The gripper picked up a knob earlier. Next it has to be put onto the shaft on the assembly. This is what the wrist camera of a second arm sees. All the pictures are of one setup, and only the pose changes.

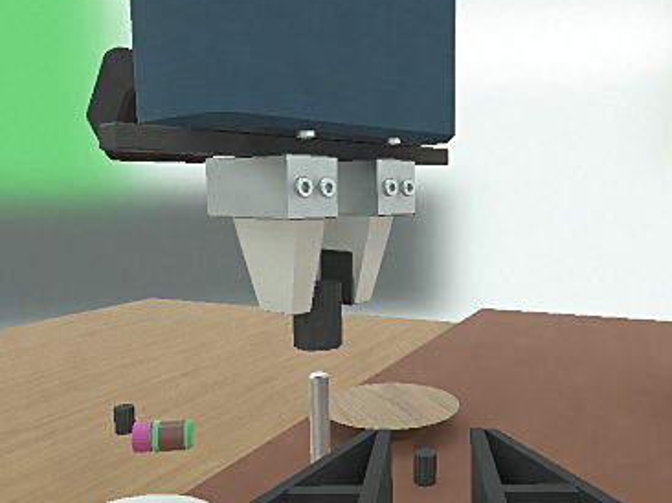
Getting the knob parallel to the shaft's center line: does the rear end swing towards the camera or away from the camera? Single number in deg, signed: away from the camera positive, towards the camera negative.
0
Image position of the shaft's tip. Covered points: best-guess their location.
(318, 374)
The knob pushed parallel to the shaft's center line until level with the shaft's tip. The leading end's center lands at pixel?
(319, 377)

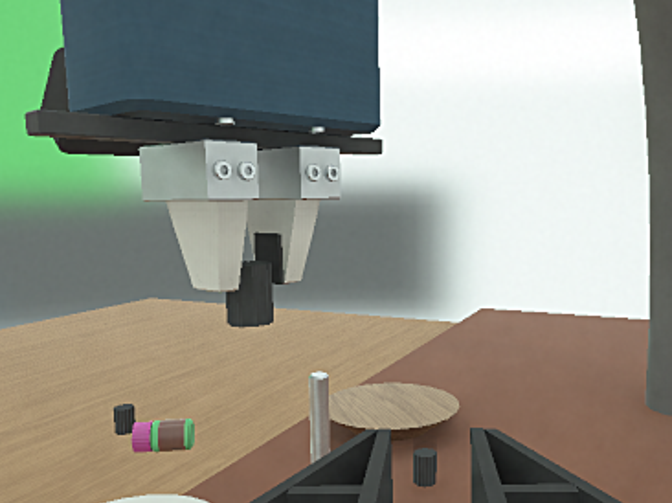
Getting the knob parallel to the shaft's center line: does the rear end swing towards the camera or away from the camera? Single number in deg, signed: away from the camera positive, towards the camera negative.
0
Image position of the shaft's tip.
(318, 374)
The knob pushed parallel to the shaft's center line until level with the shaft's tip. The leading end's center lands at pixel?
(252, 366)

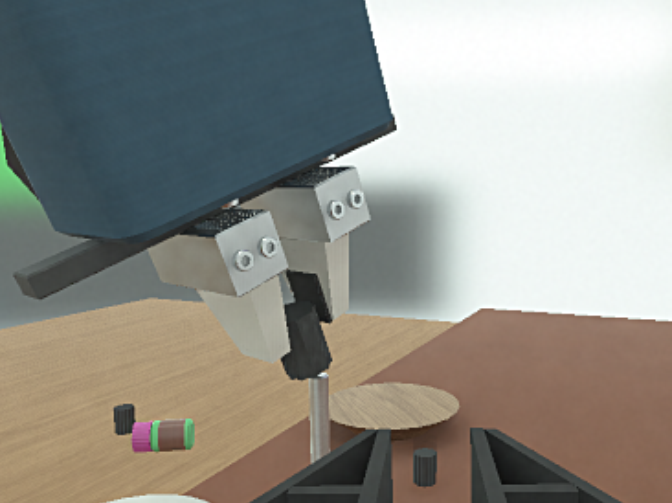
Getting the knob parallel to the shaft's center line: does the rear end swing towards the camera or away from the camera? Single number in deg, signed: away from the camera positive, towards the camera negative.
14
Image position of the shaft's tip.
(318, 374)
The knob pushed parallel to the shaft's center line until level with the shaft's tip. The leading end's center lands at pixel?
(309, 376)

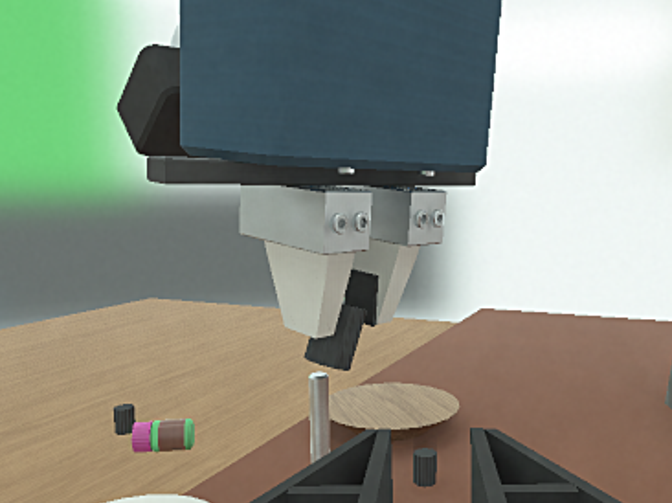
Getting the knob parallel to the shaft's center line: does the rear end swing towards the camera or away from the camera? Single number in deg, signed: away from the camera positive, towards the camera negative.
-9
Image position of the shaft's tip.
(318, 374)
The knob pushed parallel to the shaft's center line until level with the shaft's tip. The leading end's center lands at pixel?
(327, 376)

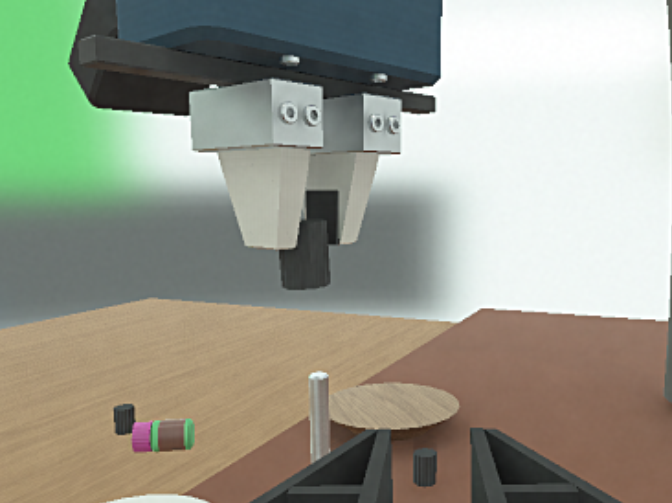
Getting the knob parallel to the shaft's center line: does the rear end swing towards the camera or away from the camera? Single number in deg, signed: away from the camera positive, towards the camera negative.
2
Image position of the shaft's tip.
(318, 374)
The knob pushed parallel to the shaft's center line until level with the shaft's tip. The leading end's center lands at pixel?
(309, 375)
